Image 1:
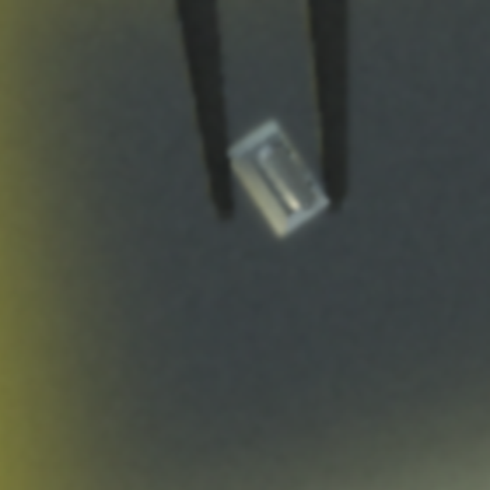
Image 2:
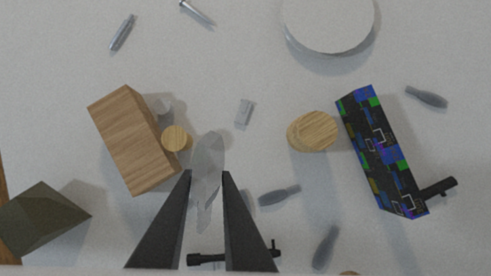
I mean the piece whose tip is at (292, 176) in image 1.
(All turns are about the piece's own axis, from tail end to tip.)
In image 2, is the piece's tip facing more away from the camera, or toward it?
Away
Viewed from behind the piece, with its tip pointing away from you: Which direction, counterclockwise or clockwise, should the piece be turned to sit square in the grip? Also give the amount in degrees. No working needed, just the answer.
Counterclockwise, 31 degrees
